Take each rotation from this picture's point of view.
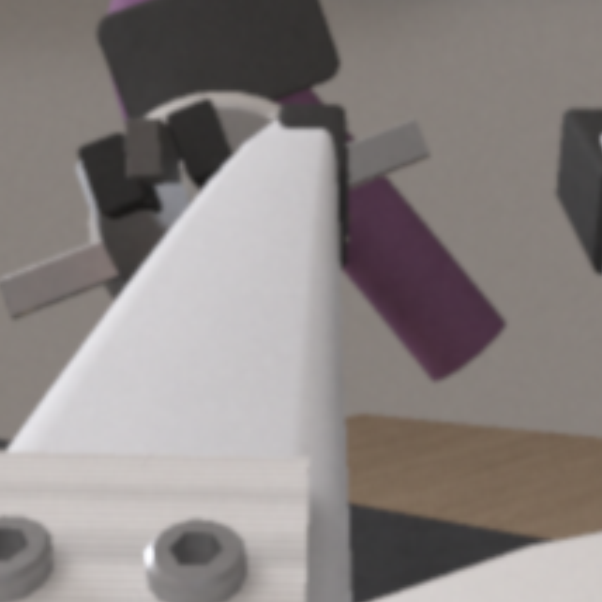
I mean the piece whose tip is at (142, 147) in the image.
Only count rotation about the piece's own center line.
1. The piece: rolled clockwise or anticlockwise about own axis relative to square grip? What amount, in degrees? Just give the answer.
clockwise, 18°
